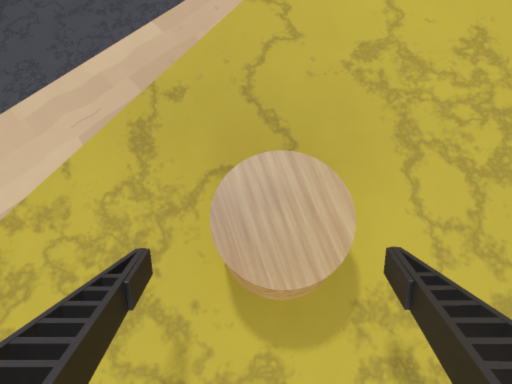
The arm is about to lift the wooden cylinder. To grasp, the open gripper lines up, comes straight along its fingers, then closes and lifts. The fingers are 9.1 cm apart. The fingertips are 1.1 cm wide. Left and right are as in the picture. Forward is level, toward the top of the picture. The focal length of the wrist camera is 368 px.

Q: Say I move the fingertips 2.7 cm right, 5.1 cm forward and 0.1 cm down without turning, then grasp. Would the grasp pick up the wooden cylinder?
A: No
